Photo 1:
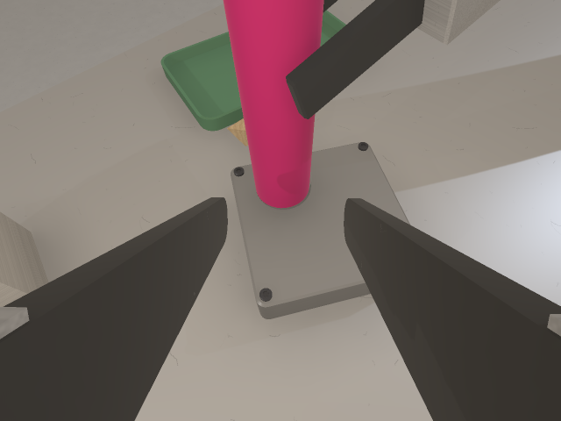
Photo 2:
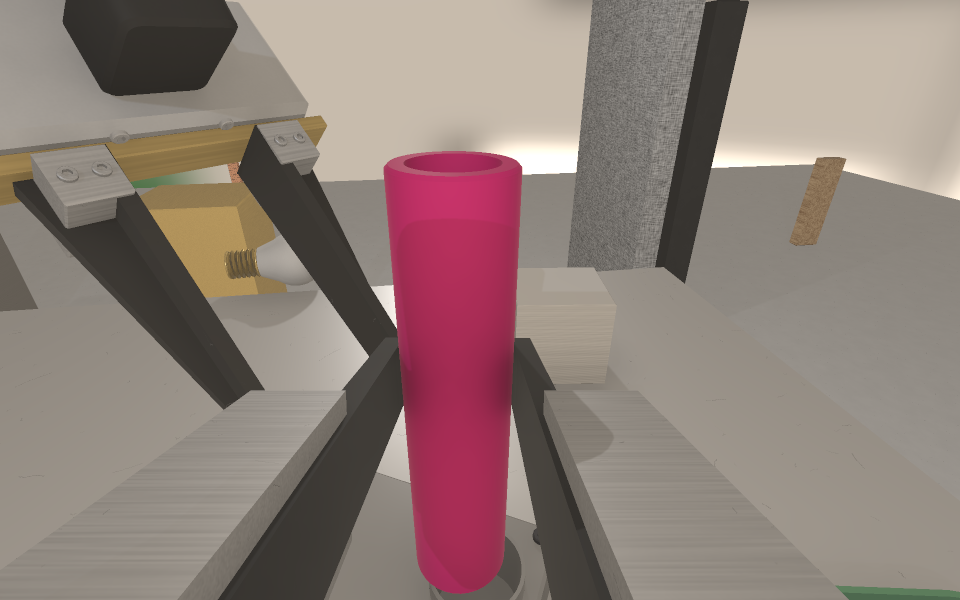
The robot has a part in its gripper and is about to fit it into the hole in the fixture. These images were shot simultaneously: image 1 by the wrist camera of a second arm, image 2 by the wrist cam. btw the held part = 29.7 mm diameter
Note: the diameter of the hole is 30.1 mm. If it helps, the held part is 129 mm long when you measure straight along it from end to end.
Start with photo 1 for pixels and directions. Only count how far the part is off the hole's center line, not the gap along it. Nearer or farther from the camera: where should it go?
farther
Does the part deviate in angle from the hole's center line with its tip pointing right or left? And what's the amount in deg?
Right, 1 degree
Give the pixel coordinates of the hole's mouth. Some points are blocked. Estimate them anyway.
(283, 177)
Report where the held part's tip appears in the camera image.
(282, 185)
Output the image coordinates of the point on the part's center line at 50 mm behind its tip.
(279, 115)
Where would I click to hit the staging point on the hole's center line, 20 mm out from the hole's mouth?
(282, 154)
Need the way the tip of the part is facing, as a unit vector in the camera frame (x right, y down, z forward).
[0.03, 0.51, 0.86]
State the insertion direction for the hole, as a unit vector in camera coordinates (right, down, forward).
[0.02, 0.51, 0.86]
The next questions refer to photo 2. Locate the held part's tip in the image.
(460, 549)
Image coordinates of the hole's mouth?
(476, 566)
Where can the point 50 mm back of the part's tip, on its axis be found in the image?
(458, 439)
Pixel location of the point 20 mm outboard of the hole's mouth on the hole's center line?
(476, 526)
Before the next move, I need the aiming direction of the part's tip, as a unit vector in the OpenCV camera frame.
[-0.01, 0.89, 0.46]
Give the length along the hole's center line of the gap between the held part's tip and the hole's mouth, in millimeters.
2.5 mm
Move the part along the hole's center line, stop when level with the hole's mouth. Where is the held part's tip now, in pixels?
(460, 554)
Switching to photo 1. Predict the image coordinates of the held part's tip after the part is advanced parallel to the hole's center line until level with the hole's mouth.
(282, 187)
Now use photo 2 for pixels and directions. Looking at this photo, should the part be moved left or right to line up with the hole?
It should be moved right.
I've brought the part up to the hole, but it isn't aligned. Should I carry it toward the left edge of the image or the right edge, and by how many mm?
The right edge, 5.4 mm
